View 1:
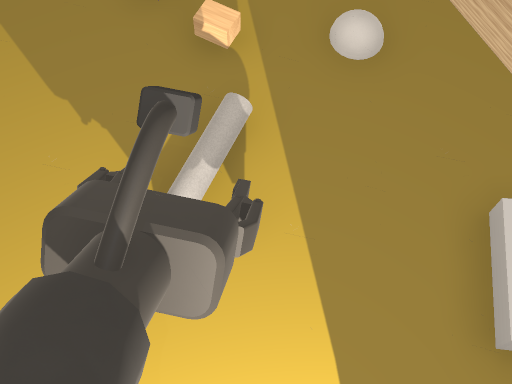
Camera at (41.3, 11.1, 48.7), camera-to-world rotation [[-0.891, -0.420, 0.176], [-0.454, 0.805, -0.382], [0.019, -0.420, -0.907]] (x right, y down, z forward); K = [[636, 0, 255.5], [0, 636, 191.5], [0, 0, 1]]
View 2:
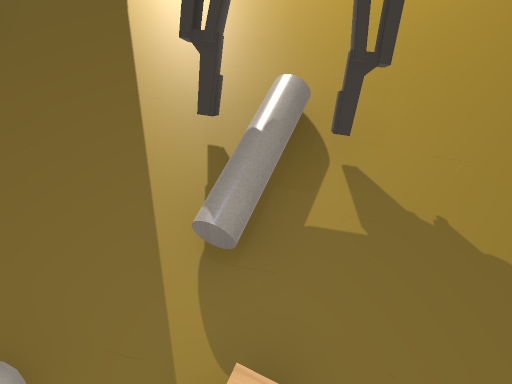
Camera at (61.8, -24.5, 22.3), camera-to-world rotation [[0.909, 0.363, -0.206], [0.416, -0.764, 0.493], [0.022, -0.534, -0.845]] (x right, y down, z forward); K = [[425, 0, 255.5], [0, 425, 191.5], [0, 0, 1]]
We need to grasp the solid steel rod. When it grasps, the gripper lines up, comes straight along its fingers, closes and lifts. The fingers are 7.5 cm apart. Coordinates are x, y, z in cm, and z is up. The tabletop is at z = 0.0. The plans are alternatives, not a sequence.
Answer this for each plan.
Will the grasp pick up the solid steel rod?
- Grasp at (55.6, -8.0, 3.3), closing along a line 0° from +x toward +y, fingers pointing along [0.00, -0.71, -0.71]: No.
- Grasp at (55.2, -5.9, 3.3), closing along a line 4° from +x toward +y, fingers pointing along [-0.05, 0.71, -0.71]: No.
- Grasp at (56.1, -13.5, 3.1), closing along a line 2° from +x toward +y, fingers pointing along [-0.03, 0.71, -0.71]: No.
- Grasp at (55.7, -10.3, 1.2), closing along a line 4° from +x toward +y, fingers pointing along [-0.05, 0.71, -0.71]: Yes.
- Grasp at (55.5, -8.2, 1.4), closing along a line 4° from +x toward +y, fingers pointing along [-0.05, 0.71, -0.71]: Yes.
